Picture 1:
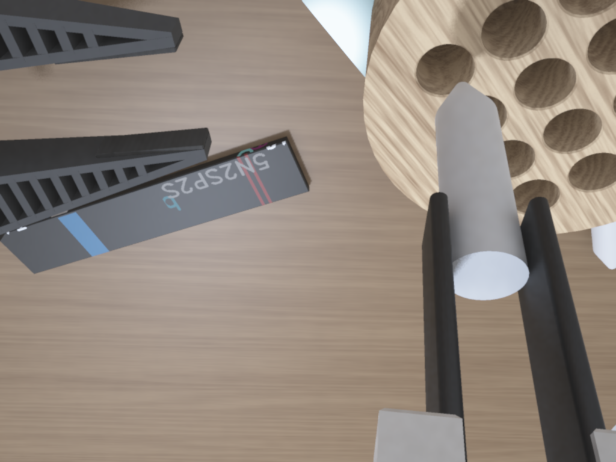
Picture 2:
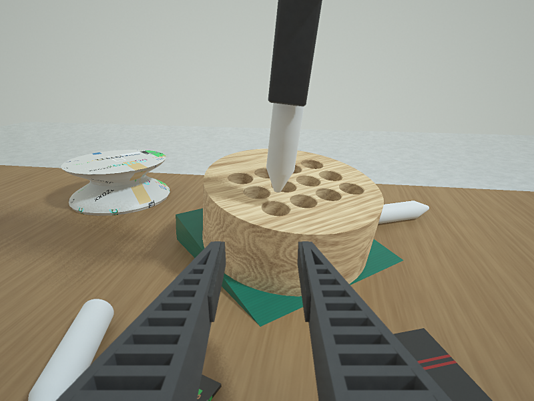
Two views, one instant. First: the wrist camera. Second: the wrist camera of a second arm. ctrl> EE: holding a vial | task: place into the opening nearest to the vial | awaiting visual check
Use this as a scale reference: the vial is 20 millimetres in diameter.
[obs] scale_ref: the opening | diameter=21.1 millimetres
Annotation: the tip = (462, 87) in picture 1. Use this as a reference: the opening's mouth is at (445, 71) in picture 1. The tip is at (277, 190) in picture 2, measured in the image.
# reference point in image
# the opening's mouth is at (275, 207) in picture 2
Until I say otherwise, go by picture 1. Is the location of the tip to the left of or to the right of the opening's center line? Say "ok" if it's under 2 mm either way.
right
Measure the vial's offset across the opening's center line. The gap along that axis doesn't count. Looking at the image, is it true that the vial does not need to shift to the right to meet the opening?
Yes
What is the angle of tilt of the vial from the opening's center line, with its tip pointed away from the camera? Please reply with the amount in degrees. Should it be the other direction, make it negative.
0
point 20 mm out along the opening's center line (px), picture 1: (448, 102)
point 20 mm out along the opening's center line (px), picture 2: (278, 183)
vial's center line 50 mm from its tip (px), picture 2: (286, 124)
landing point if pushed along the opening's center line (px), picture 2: (275, 204)
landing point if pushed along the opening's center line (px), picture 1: (459, 70)
